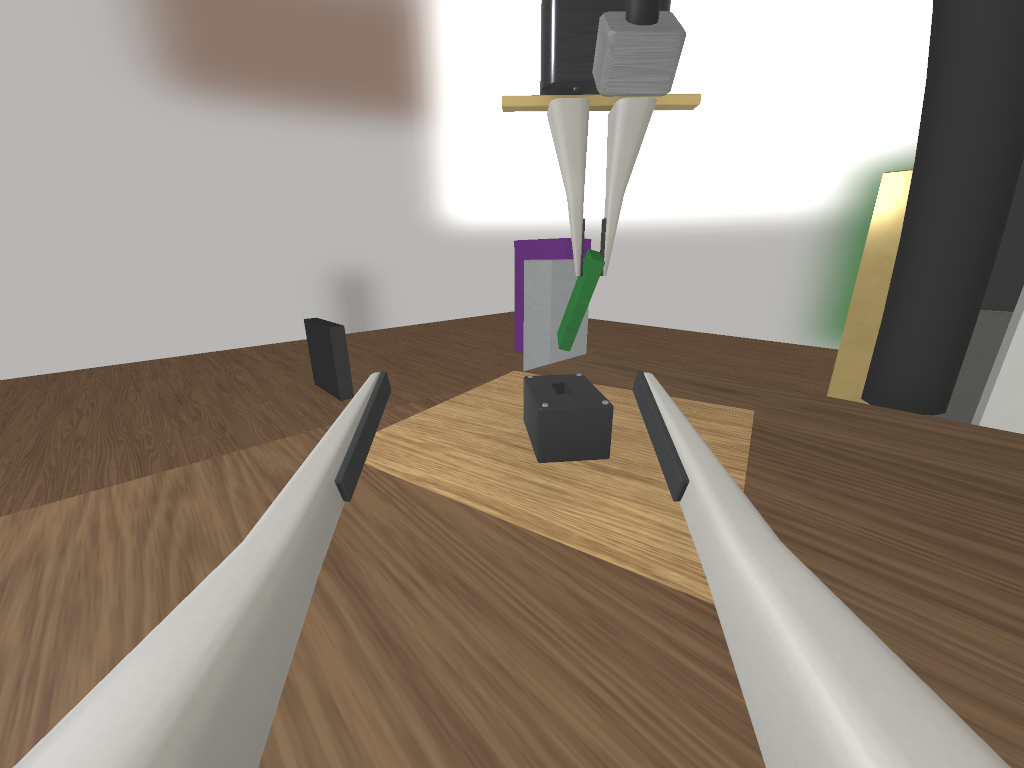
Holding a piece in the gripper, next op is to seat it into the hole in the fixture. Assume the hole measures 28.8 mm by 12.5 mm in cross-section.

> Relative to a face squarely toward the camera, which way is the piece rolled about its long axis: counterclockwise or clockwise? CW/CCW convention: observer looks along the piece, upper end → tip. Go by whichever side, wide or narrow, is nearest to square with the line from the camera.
counterclockwise
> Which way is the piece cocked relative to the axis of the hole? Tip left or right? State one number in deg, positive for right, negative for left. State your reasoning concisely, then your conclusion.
Tip at (563, 342)
50 mm back along its center line: (585, 284)
If it were straight, that would be at (565, 277)
The difference has a component of 20.0 px right
At about 1.36 px/mm, that's 20.0 / 1.36 = 14.7 mm
Its upper end leans asin(14.7 / 50) = 17° that way, so its tip points left
Answer: -17
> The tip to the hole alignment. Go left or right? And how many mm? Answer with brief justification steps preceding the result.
Tip at (563, 342), hole at (561, 388)
Gap along the axis ≈ 36.7 mm
Pushed straight in, it lands at (561, 386)
Its miss has a component of 0.3 px right
Scale that way ≈ 1.23 px/mm
Offset = 0.3 / 1.23 = 0.2 mm
Answer: 0.2 mm left
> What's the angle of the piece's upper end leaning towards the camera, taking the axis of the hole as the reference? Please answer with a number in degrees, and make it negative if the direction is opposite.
16
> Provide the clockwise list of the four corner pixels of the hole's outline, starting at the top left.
(550, 382), (564, 382), (573, 393), (557, 394)
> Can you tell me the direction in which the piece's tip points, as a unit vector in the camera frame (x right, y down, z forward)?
[-0.25, 0.79, 0.56]
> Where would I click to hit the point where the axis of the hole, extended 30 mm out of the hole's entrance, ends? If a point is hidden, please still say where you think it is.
(562, 352)
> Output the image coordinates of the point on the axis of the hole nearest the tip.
(562, 343)
